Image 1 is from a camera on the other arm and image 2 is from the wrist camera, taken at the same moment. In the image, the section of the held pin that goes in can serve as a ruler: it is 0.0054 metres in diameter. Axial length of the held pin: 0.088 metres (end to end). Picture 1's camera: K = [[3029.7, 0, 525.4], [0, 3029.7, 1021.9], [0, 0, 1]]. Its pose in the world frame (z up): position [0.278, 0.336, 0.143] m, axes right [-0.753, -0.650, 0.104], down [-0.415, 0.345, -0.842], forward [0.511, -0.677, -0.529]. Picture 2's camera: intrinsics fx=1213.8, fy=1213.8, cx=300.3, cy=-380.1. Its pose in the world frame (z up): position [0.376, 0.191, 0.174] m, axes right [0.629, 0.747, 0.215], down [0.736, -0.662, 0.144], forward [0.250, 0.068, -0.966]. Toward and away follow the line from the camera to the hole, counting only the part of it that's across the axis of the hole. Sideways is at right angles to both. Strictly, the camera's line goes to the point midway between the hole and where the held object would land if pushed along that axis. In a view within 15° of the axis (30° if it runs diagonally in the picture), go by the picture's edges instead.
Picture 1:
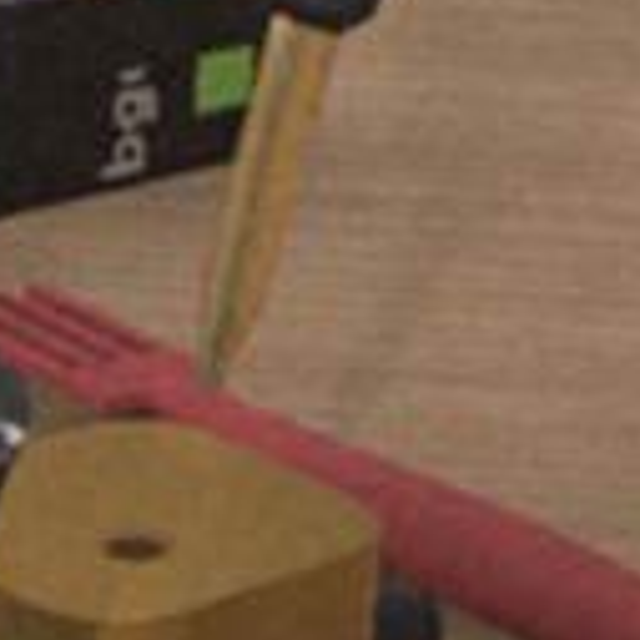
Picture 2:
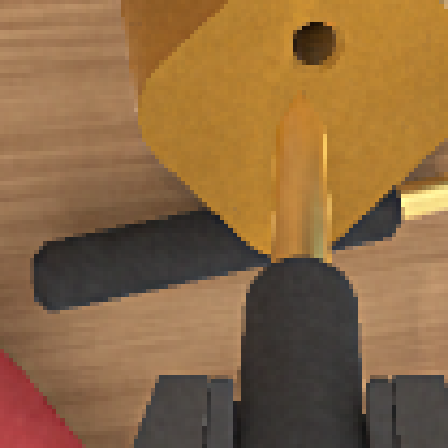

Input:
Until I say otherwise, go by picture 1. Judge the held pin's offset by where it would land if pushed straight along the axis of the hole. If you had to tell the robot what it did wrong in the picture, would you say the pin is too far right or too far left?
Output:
I'd say it's too far right.
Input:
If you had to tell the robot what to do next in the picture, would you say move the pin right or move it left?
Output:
I'd say move it left.
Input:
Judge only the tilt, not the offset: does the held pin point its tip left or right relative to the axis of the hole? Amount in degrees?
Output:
12° left
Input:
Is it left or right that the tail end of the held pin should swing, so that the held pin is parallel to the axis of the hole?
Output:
left
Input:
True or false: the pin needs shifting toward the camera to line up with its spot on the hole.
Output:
False
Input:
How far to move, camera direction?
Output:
2 mm away from the camera.
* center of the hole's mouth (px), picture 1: (133, 543)
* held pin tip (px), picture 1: (204, 392)
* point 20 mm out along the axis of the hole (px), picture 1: (141, 319)
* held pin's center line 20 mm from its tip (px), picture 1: (270, 161)
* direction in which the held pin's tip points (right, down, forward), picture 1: [-0.31, 0.82, 0.47]
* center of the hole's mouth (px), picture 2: (316, 46)
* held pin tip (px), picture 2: (300, 94)
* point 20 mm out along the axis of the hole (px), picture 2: (357, 135)
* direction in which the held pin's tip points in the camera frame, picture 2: [0.00, -0.15, 0.99]
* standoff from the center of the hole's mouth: 15 mm
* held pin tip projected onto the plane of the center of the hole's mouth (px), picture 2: (274, 31)
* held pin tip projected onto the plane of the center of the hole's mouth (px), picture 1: (196, 558)
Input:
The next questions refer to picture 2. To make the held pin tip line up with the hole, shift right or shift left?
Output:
right
